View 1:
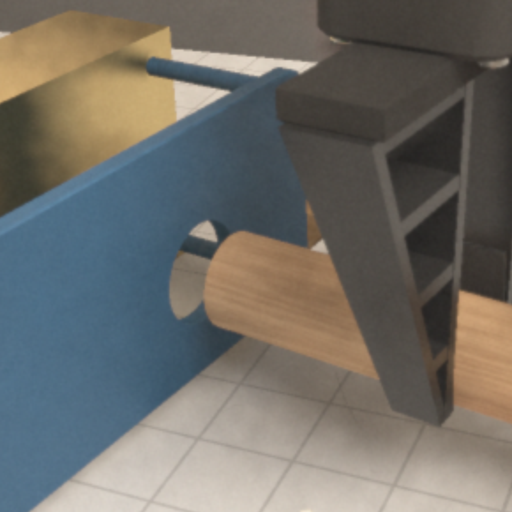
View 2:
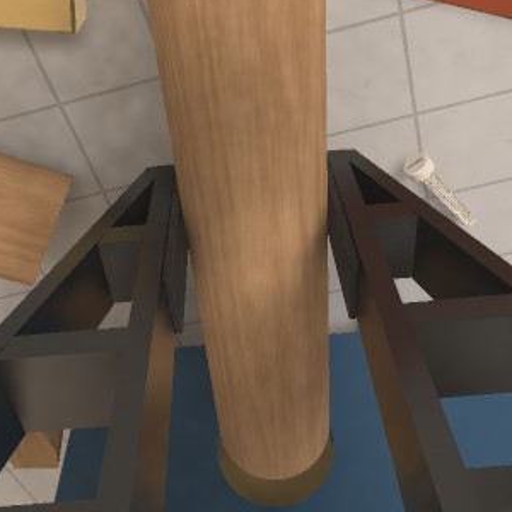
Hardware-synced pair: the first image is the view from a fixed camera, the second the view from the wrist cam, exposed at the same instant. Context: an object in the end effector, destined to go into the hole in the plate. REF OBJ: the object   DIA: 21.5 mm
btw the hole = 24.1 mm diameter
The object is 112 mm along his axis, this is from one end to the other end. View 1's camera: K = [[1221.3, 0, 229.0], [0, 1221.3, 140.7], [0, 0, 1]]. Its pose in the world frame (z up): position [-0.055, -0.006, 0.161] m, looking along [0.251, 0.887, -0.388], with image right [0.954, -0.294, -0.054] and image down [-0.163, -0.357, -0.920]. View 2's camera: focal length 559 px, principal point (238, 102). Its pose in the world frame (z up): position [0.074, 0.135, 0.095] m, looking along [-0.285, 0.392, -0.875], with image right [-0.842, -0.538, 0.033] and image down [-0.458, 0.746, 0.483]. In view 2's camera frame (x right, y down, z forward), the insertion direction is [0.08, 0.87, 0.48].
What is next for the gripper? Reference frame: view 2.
It's lined up and straight, so guide it straight in.
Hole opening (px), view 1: (202, 272)
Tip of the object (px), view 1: (233, 279)
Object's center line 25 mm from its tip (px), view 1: (331, 308)
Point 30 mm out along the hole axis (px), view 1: (316, 307)
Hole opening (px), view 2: (274, 441)
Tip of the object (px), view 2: (274, 421)
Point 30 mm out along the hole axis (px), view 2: (265, 345)
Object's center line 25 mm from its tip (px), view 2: (266, 336)
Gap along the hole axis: 9 mm
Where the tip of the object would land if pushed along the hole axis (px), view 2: (276, 446)
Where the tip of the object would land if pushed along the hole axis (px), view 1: (201, 269)
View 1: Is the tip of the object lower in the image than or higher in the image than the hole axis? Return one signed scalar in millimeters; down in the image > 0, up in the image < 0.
-1
